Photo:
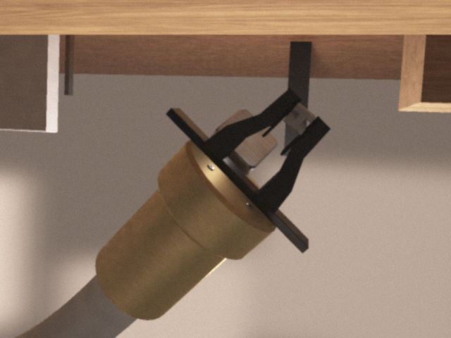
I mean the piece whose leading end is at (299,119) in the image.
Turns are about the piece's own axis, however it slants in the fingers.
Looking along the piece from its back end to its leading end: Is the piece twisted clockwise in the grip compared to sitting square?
yes
